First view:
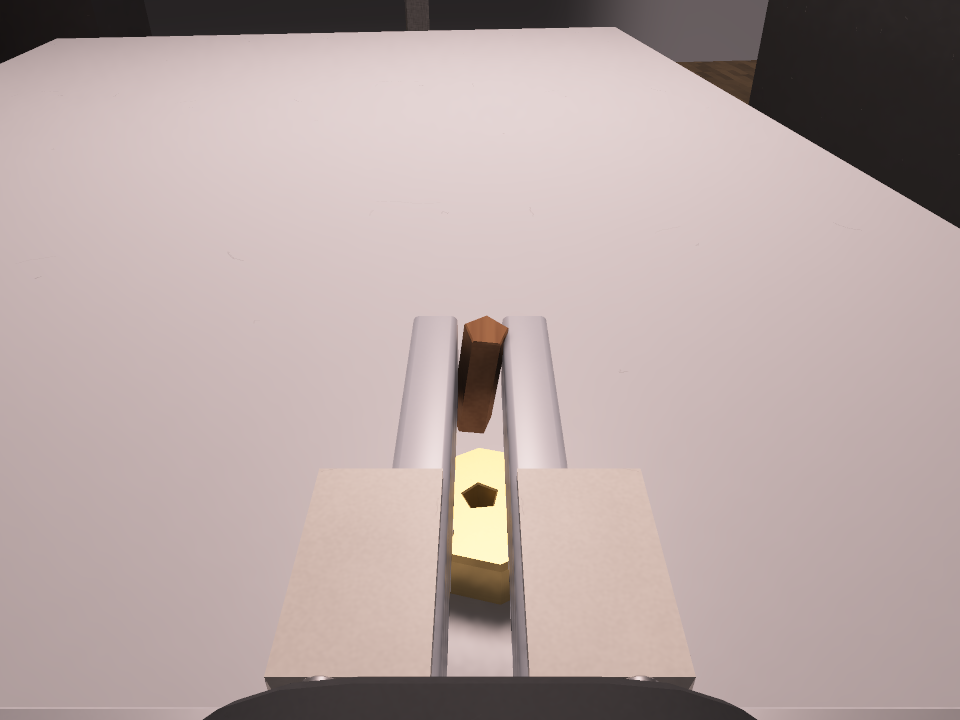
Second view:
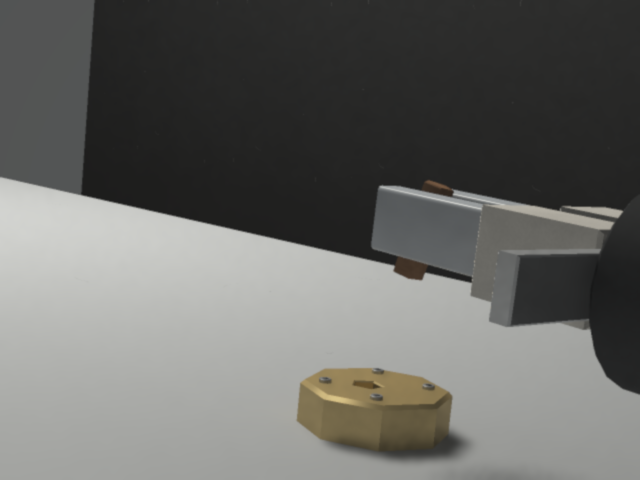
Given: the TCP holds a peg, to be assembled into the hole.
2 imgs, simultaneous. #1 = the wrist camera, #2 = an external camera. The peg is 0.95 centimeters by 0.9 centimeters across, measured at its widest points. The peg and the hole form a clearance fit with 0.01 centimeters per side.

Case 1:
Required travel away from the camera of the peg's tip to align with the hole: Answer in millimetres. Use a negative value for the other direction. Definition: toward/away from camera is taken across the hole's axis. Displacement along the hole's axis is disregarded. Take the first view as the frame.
+14.6
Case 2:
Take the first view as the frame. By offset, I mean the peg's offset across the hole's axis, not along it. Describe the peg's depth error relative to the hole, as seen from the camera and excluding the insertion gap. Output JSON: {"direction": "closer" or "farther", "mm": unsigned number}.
{"direction": "closer", "mm": 14.6}
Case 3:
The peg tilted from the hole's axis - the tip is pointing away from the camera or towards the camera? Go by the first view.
away
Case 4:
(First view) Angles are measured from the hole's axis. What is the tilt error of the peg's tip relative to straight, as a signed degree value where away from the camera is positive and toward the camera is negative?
+12°
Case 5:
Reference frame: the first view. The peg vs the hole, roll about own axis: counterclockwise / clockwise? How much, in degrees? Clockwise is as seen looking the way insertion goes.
7° clockwise
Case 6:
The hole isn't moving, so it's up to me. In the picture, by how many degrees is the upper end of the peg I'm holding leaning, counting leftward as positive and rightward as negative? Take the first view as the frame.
-7°
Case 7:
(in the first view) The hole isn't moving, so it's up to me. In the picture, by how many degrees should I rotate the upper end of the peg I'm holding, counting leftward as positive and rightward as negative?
7°
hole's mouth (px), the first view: (480, 495)
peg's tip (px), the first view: (471, 420)
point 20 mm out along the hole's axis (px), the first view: (480, 440)
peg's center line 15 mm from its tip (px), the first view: (478, 376)
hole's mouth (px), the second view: (367, 384)
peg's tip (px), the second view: (406, 275)
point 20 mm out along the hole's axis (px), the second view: (373, 323)
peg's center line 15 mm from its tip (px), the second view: (423, 229)
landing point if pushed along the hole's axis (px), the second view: (394, 397)
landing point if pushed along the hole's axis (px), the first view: (472, 534)
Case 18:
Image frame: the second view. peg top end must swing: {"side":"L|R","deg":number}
{"side":"L","deg":13}
